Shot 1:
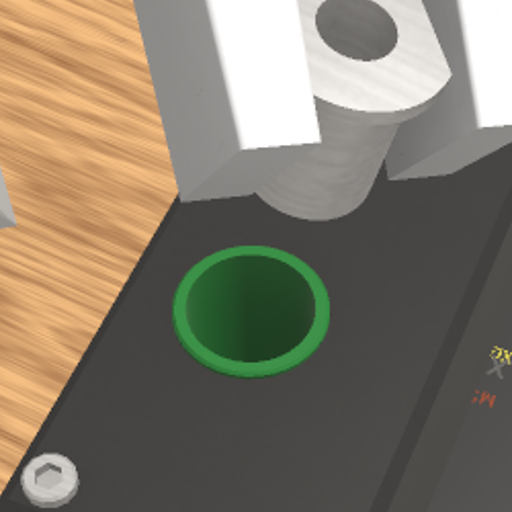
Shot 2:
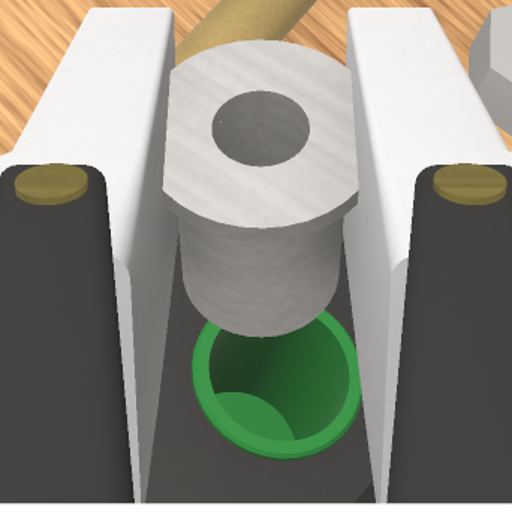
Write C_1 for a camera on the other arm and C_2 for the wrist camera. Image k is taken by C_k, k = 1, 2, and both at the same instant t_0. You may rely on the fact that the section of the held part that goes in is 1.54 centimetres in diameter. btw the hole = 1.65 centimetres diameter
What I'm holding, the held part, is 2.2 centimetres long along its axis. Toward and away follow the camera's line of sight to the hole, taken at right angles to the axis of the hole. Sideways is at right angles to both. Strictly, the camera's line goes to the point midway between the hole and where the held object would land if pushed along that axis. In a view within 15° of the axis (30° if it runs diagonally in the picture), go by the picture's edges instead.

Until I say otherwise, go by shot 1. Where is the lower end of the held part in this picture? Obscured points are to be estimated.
(306, 163)

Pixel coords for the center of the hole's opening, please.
(250, 307)

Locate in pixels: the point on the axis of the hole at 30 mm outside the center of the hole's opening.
(244, 147)

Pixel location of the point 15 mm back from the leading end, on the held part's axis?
(340, 72)

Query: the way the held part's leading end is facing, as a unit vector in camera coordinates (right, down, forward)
[-0.25, 0.43, 0.87]

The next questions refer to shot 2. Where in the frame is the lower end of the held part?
(260, 267)

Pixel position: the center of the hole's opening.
(279, 370)

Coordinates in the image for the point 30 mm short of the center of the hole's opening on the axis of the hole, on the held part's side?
(345, 247)

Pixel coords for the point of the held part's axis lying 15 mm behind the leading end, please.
(260, 174)

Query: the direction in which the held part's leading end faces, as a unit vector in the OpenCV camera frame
[0.00, 0.68, 0.73]

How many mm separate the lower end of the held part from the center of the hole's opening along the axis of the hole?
24.8 mm

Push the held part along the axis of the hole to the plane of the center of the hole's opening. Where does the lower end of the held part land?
(217, 367)

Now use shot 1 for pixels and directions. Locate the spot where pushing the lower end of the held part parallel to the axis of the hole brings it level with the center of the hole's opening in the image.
(304, 292)

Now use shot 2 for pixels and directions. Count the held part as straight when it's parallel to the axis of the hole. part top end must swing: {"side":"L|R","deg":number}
{"side":"R","deg":13}

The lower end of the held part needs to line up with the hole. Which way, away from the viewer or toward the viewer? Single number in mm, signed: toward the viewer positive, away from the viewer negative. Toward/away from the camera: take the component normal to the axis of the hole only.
-3.1

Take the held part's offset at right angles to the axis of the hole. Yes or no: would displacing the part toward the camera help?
No

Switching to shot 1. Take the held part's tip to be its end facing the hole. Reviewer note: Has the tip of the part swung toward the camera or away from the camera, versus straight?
The tip has swung 2° away from the camera.

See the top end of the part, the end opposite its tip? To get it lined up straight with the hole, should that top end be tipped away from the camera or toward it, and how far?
Away from the camera, 2 degrees.
